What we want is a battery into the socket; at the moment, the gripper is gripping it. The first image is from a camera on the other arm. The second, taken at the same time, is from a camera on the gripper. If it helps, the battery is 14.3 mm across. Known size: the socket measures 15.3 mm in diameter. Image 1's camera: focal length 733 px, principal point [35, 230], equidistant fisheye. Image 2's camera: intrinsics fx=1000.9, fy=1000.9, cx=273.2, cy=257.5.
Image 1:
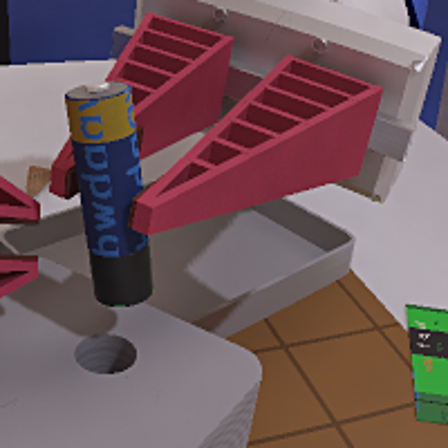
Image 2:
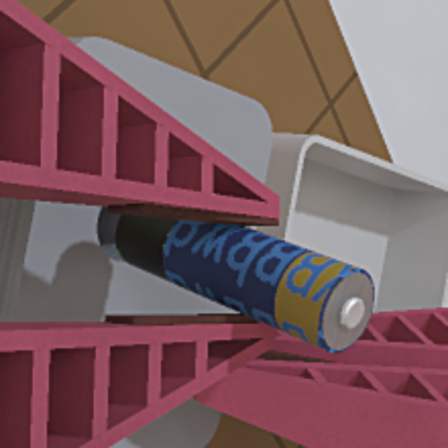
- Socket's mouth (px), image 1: [105, 353]
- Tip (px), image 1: [124, 292]
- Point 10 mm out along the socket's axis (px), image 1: [106, 320]
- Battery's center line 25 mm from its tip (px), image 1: [112, 196]
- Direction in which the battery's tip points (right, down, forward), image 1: [0.16, 0.90, 0.41]
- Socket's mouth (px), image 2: [126, 225]
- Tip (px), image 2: [143, 229]
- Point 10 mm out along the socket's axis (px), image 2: [159, 230]
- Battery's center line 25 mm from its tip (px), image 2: [237, 267]
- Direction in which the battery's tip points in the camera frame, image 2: [-0.74, -0.28, 0.62]
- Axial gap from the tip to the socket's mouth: 14 mm
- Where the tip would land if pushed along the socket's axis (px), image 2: [96, 222]
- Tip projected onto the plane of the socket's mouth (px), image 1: [122, 337]
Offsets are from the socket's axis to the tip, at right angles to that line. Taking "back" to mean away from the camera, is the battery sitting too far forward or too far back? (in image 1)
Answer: too far back
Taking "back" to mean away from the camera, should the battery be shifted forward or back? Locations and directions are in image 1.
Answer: forward
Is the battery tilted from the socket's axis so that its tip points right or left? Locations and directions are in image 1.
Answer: Right
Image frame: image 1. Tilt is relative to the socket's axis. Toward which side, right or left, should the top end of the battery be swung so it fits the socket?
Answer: right
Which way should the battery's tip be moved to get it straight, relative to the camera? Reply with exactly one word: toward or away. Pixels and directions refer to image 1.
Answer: away
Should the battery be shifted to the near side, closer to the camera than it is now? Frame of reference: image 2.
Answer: No
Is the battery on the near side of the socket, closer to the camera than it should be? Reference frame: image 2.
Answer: Yes
